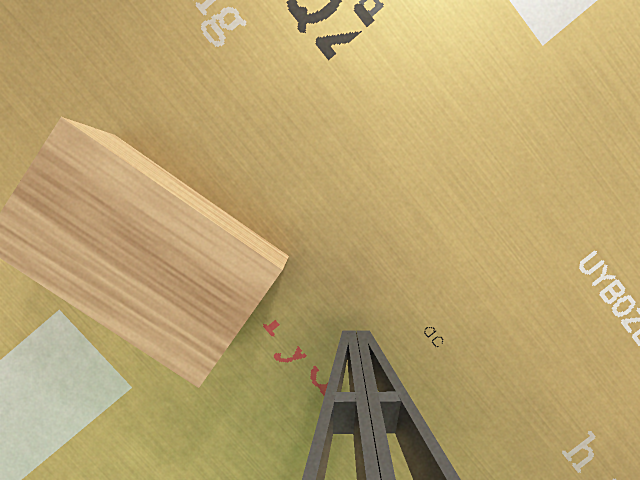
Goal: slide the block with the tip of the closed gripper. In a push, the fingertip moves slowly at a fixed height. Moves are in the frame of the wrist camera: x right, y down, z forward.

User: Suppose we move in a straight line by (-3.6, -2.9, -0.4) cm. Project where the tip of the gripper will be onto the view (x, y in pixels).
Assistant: (200, 214)

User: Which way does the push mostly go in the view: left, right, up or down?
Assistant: left

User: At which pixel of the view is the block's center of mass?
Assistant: (153, 251)

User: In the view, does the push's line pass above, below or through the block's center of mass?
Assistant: Above it

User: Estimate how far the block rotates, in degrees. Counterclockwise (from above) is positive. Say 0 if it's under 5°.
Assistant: 21
